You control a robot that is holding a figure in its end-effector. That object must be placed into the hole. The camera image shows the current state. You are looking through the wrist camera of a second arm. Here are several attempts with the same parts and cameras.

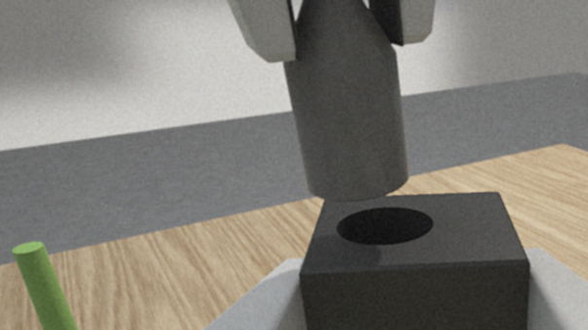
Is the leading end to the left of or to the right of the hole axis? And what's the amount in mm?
4.9 mm left
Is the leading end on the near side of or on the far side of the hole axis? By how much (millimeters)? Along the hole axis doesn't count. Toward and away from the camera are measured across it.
3.8 mm to the near side
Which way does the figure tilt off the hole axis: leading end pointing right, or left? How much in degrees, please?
3° right

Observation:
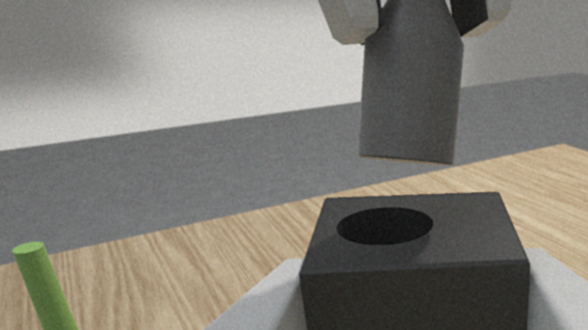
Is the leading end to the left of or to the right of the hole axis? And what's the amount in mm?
5.5 mm right
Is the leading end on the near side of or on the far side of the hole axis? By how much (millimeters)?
2.5 mm to the far side
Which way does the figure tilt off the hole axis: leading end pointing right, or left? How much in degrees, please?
8° left

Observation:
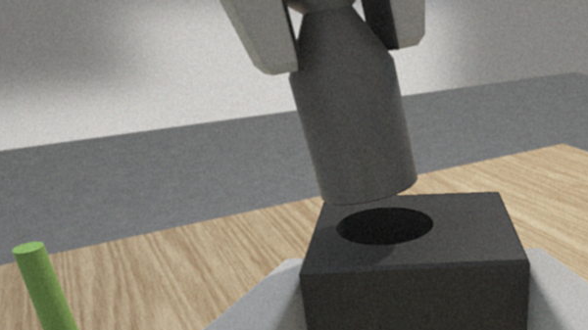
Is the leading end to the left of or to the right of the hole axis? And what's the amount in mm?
2.7 mm left
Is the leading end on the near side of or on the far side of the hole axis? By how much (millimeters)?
0.9 mm to the near side
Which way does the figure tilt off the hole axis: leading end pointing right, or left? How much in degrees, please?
9° right

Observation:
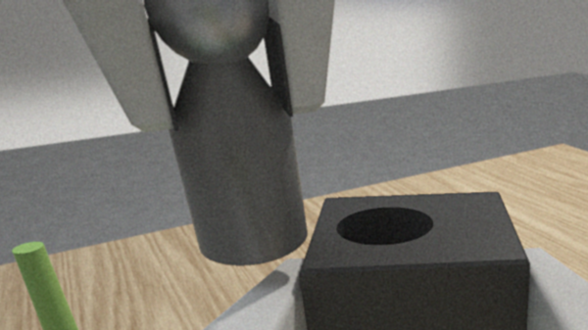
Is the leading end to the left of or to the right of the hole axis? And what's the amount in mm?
27.8 mm left
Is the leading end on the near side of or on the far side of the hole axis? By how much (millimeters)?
6.1 mm to the near side
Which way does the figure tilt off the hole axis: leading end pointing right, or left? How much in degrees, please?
0°
